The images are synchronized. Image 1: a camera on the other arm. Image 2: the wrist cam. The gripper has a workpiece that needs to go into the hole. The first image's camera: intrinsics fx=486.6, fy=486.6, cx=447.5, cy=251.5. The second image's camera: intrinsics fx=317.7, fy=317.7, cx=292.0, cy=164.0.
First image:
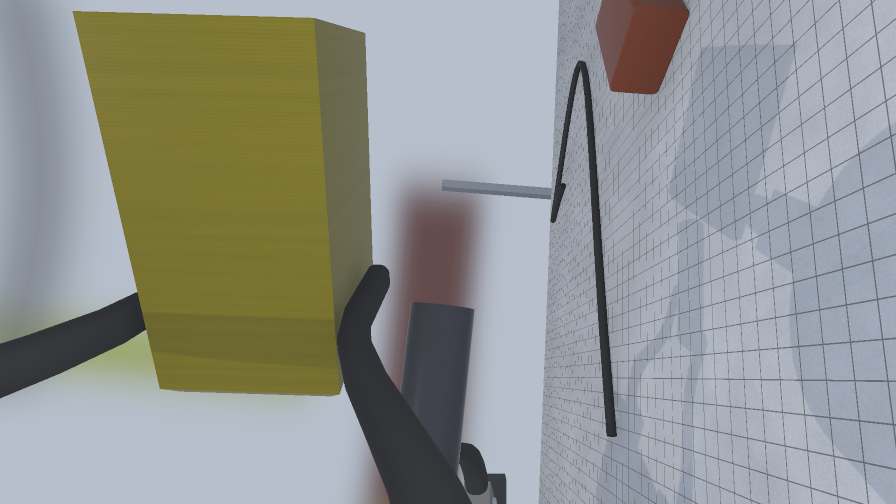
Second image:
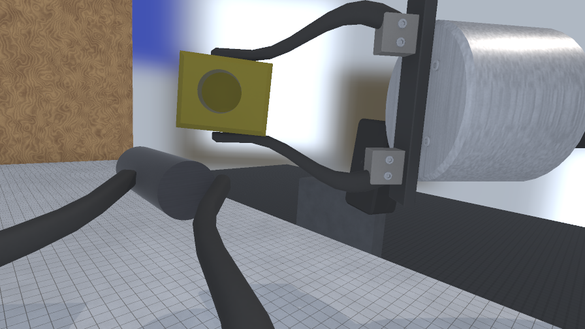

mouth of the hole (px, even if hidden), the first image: [283, 337]
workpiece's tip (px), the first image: [442, 306]
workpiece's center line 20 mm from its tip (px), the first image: [434, 381]
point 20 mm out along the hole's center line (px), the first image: [292, 413]
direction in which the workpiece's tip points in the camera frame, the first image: [0.11, -0.98, 0.17]
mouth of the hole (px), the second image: [219, 91]
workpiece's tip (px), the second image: [140, 168]
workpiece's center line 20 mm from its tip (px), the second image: [157, 176]
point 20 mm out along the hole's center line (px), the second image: [216, 90]
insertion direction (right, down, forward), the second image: [-0.16, -0.19, 0.97]
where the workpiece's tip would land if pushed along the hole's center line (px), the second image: [144, 165]
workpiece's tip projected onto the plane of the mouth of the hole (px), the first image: [443, 286]

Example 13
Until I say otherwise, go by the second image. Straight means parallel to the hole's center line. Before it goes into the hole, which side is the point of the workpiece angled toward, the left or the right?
It's angled toward the left.

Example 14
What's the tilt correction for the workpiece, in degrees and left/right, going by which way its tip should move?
32° right

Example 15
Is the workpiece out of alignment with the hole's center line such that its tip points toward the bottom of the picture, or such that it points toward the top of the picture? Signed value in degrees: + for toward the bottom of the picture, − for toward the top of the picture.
1

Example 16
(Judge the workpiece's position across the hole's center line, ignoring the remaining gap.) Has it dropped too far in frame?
Yes

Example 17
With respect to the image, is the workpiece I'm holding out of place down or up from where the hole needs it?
down

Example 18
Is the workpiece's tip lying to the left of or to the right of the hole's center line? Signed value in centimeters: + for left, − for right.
3.2

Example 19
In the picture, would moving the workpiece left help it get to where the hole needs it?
No

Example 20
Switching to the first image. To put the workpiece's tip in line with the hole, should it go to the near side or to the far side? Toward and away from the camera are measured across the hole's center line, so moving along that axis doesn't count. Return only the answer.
near side
